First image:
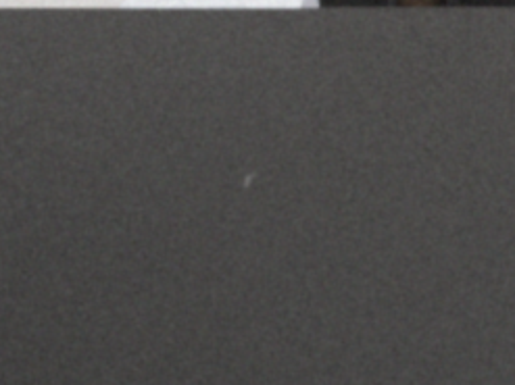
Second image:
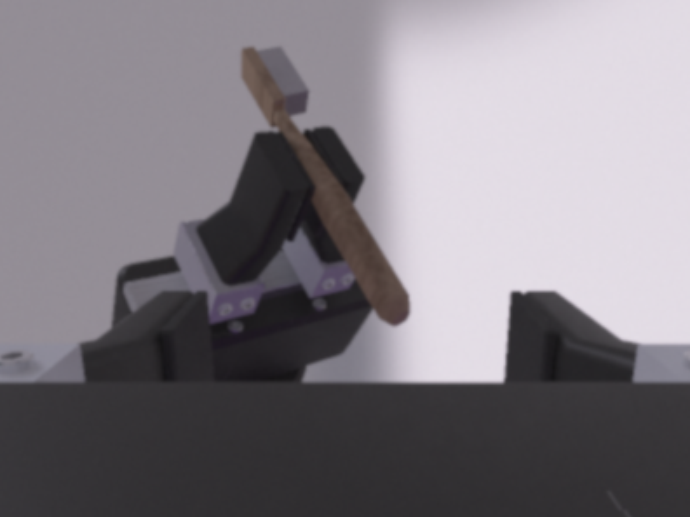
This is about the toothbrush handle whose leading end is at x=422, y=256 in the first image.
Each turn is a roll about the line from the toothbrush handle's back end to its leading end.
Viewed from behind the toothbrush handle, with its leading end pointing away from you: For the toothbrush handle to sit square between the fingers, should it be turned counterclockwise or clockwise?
Counterclockwise
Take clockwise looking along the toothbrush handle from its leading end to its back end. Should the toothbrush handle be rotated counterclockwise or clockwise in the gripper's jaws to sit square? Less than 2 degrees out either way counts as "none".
Clockwise
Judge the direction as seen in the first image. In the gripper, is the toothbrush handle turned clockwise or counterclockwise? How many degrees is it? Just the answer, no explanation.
Clockwise, 12 degrees
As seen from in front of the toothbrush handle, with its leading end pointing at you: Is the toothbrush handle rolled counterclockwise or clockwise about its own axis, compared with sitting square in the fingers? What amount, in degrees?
Counterclockwise, 12 degrees
